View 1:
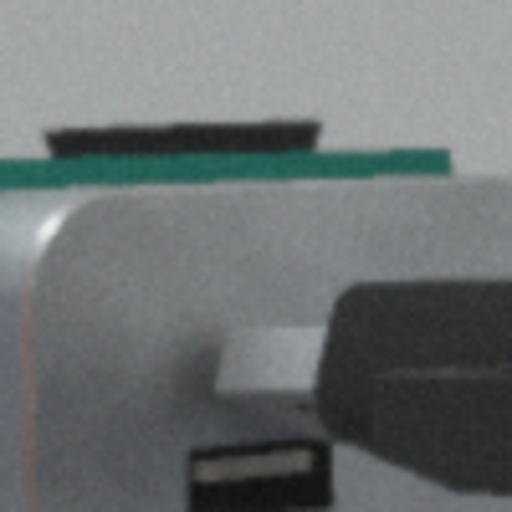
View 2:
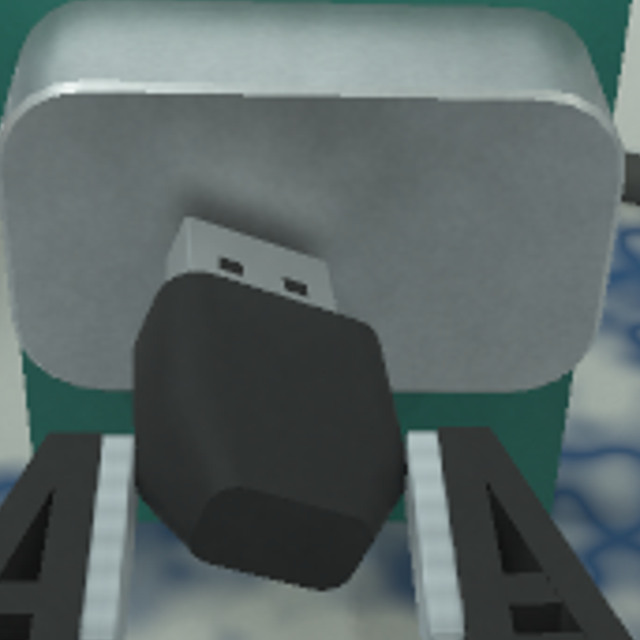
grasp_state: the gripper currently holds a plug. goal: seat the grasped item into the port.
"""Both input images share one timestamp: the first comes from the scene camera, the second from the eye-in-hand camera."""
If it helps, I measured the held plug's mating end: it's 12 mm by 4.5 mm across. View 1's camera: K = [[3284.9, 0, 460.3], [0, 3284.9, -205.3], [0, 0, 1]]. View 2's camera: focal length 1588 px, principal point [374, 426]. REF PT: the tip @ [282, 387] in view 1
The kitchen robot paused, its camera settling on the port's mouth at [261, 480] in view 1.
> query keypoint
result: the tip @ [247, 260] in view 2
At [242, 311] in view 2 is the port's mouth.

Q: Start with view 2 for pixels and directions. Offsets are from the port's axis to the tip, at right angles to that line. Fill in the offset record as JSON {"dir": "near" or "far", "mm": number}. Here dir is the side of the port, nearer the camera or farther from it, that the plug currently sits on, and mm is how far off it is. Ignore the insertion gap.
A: {"dir": "near", "mm": 6.2}
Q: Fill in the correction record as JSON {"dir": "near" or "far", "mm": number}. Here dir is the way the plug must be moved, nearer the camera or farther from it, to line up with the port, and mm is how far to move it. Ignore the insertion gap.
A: {"dir": "far", "mm": 6.2}
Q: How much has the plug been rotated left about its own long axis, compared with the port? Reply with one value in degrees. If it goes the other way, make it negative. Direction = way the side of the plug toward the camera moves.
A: -22
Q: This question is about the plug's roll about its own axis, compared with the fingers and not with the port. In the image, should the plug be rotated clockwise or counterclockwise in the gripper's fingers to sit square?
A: counterclockwise
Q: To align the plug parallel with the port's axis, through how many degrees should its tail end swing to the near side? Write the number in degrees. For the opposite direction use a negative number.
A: -1
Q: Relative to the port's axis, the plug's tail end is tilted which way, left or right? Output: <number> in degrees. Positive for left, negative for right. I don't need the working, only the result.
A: -4
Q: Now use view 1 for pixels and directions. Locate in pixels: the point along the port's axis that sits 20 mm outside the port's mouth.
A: [458, 493]
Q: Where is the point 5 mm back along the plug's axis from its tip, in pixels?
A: [333, 387]
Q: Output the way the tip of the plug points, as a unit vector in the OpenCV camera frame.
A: [-0.72, 0.12, 0.69]
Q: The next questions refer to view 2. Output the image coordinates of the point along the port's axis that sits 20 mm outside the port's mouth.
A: [240, 467]
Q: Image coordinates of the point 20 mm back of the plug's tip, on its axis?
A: [266, 414]
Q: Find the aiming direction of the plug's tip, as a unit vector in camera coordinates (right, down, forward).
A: [-0.13, -0.61, 0.78]
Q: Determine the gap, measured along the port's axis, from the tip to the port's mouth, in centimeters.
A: 0.21
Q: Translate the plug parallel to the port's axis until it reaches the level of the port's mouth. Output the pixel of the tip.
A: [247, 246]
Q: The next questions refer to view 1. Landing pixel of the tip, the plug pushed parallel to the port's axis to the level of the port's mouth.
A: [263, 386]
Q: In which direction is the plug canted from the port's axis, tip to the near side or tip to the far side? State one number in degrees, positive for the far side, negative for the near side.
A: -4
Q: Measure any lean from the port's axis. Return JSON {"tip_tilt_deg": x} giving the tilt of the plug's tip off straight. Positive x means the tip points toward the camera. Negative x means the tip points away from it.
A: {"tip_tilt_deg": 4}
